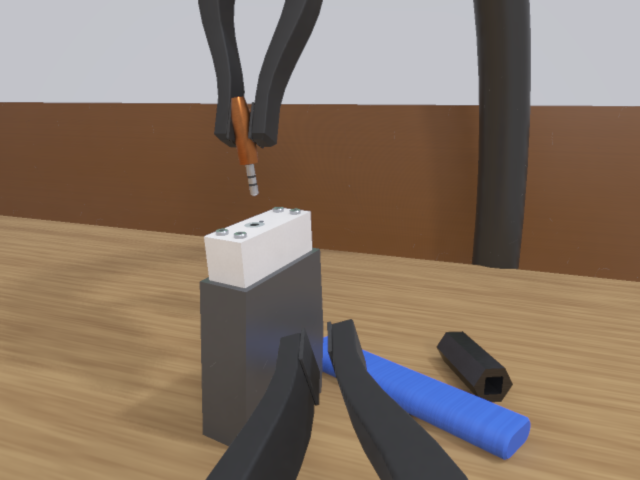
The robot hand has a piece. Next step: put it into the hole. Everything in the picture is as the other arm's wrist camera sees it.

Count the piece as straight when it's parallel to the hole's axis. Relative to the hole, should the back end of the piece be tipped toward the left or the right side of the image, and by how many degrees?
Toward the right side, 5 degrees

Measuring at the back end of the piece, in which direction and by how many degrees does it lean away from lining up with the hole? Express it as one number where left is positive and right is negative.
+5°

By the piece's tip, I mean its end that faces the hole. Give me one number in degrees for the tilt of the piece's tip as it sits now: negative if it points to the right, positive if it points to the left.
-5°

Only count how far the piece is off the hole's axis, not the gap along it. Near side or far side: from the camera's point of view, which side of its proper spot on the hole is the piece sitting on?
Far side

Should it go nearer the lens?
Yes

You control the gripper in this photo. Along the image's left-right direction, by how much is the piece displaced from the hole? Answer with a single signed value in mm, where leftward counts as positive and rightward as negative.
-1 mm

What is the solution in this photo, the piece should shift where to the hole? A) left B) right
A

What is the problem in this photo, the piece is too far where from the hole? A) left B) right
B
